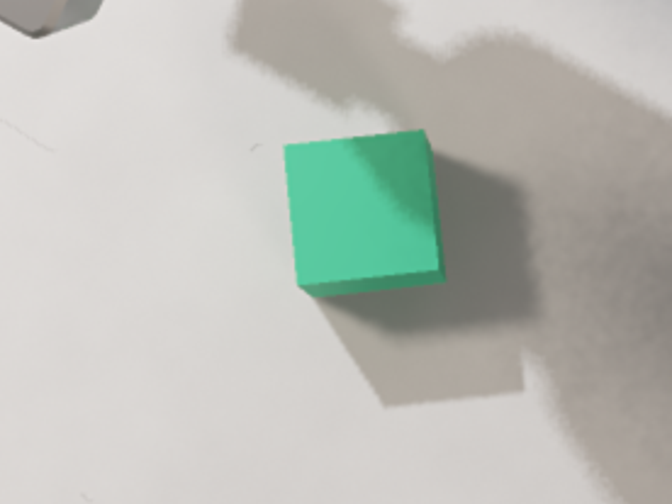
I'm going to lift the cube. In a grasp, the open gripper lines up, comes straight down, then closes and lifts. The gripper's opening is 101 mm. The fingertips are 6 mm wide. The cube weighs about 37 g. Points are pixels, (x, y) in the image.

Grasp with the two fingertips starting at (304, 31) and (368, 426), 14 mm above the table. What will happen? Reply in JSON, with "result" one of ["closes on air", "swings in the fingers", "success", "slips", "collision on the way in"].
{"result": "success"}
